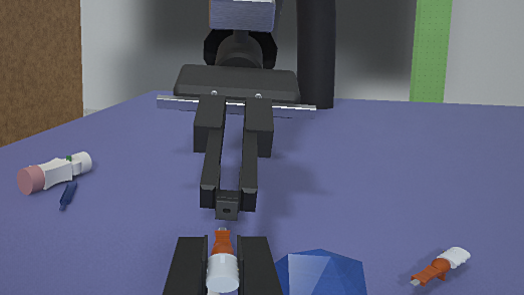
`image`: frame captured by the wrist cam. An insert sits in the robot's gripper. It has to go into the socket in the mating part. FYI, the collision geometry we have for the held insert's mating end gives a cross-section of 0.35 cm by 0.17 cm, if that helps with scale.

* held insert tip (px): (222, 229)
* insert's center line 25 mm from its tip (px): (222, 248)
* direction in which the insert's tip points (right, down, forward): [0.00, 0.10, 1.00]
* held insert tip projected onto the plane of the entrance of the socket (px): (224, 215)

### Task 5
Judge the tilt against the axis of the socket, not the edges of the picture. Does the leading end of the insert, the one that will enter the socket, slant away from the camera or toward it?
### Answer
away

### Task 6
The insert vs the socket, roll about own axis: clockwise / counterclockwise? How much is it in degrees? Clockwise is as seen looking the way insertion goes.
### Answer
Unclear from this view: somewhere between 24° clockwise and 10° counterclockwise. A closer look or another angle would help.

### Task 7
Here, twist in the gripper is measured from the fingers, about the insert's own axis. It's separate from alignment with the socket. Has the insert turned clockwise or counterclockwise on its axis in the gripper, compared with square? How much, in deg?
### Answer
Unclear from this view: probably between 6° clockwise and 28° counterclockwise. I'd look again from closer, or from another side.

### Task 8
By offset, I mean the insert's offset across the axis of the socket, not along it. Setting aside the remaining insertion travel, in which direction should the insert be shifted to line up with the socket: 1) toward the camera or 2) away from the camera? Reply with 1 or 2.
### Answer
1

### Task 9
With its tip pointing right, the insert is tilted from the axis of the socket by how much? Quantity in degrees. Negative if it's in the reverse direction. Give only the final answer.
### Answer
-2

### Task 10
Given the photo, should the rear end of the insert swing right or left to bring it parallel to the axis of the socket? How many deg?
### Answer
2° left
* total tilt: 4°
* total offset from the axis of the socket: 0.0024 m
